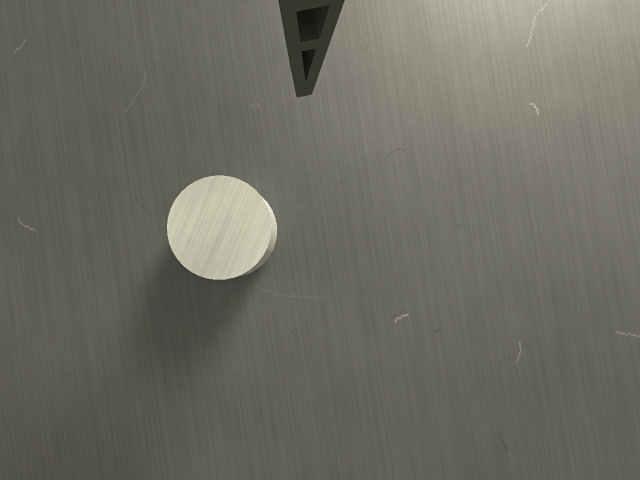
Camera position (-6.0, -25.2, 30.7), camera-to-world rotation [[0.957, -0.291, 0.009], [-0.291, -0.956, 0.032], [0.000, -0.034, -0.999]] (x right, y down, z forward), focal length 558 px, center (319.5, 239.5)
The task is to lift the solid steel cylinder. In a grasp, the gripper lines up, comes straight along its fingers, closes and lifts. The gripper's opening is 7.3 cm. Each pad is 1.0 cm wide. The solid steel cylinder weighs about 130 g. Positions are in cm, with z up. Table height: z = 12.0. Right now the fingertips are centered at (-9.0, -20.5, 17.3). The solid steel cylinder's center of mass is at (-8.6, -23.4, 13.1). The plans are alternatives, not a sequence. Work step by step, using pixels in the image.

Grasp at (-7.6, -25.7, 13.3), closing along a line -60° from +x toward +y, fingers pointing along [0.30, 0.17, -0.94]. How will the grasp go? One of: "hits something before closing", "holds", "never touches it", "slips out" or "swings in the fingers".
Open fingertips: (192, 211) and (364, 370)
Their height above the table: 1.3 cm
Way in: a finger hits the solid steel cylinder at (167, 227).
Answer: hits something before closing

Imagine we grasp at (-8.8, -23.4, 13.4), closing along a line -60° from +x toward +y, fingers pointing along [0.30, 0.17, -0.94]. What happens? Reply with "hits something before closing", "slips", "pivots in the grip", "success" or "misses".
Open fingertips: (132, 151) and (304, 310)
Their height above the table: 1.4 cm
Way in: clear.
The fingers overlap it by 1.0 cm from their tips.
Width at the pads: 3.0 cm
Once gripped, the pads press on it head-on.
Weight: about 130 g
Center of mass: (225, 229)
The pads can hold that.
Answer: success
